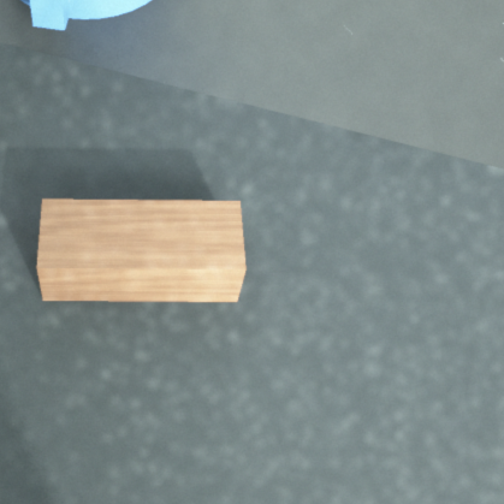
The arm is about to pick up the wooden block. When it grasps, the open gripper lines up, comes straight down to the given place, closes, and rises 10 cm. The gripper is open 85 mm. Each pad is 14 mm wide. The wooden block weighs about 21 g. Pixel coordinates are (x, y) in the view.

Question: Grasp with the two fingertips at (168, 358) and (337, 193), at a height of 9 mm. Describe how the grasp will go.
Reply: A finger catches its edge, and pushes it aside.
